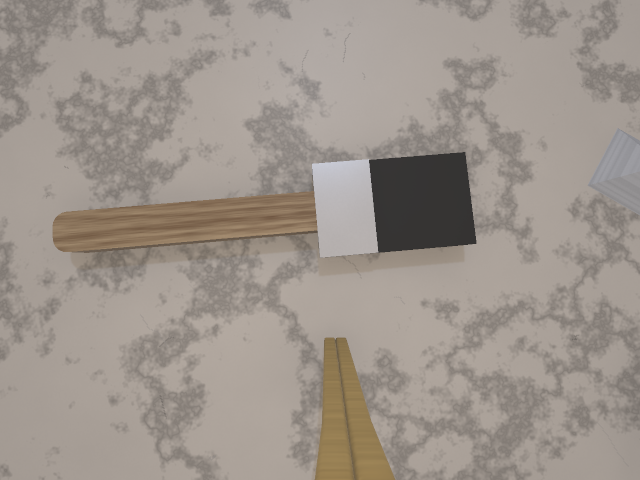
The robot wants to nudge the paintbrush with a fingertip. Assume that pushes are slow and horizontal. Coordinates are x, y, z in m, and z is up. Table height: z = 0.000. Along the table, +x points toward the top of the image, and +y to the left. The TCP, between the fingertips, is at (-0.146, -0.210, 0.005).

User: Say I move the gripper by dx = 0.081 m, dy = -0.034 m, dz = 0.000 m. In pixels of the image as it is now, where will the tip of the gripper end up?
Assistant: (405, 174)

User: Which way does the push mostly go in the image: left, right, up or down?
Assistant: up

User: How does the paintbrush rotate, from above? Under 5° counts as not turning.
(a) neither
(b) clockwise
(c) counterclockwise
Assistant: c
